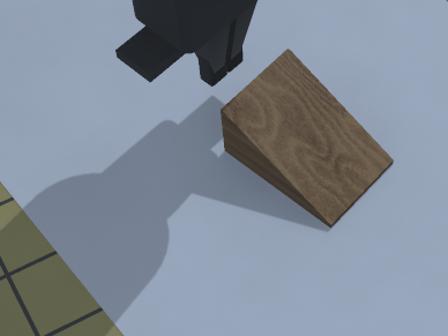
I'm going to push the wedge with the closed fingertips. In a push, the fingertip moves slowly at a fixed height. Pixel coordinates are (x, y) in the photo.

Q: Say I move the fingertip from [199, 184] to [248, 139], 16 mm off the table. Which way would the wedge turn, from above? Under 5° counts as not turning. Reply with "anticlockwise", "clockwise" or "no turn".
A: clockwise
